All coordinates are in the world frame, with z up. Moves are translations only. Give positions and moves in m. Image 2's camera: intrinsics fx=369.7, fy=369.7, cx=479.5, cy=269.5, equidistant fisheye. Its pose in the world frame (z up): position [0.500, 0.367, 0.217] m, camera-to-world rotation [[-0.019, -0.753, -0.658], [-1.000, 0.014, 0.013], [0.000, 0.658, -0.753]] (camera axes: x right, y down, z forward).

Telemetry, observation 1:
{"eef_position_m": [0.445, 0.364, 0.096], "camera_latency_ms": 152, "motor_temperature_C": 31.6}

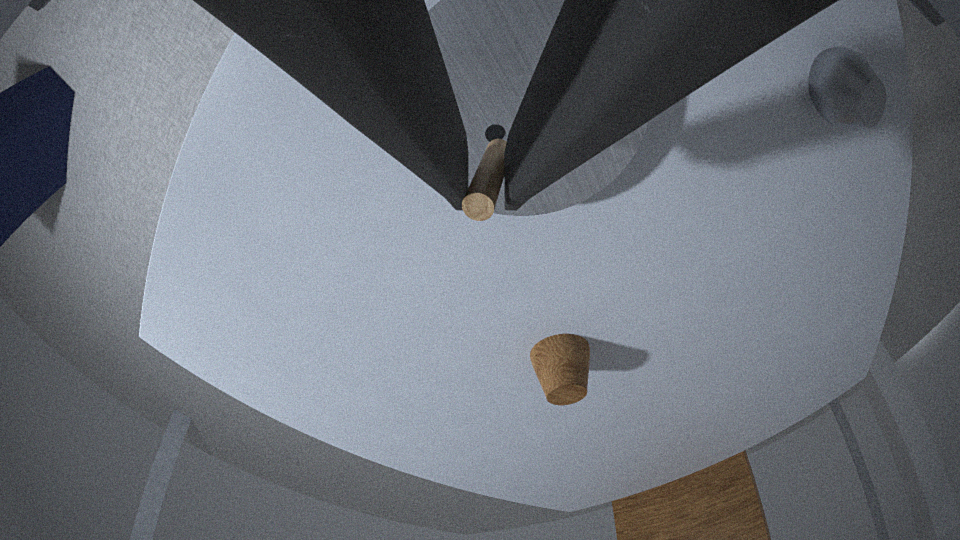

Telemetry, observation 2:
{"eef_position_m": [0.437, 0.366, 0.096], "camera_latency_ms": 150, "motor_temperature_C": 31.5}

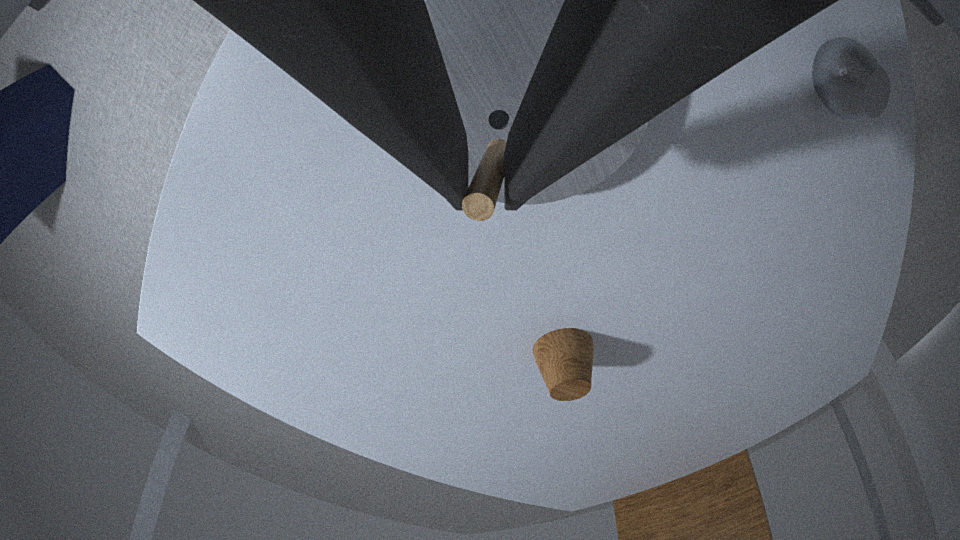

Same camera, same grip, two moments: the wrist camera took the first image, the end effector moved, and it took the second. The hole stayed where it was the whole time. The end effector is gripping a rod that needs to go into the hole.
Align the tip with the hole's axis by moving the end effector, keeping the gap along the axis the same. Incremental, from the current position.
[0.000, -0.002, 0.000]

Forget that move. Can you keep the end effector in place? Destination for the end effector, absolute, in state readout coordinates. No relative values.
[0.437, 0.366, 0.096]
